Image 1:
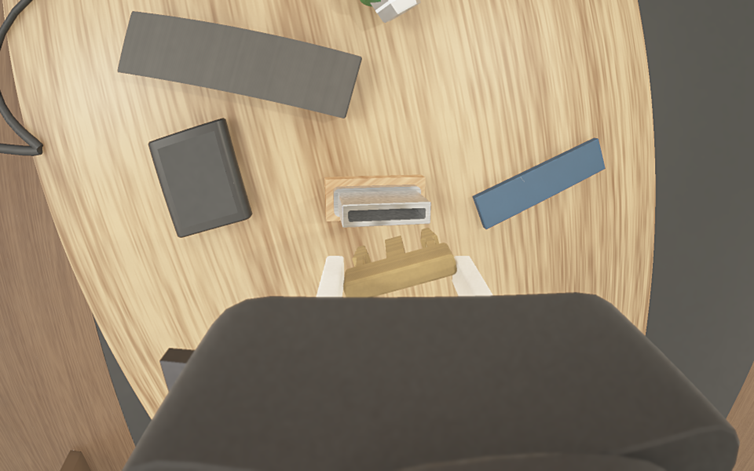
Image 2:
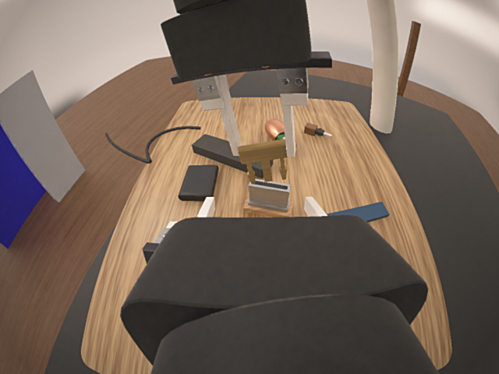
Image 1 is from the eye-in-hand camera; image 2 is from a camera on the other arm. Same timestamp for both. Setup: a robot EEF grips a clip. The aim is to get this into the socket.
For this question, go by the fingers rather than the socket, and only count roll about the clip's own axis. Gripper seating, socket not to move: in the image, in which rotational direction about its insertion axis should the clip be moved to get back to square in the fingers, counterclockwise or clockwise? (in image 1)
Clockwise

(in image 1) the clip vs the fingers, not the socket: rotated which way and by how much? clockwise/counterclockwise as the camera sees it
counterclockwise, 16°

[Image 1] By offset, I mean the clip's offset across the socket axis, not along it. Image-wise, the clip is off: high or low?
Low

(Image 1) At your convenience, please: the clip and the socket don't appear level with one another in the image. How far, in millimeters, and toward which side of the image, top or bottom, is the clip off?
Toward the bottom, 8 mm

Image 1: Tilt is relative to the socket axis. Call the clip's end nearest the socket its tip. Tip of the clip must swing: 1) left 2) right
1

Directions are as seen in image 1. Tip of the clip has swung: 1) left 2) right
2

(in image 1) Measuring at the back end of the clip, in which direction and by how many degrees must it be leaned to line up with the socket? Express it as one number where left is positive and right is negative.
-9°

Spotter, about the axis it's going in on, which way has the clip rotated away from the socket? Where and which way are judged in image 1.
Counterclockwise

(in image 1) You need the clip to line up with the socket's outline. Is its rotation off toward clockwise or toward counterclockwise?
It's off toward counterclockwise.
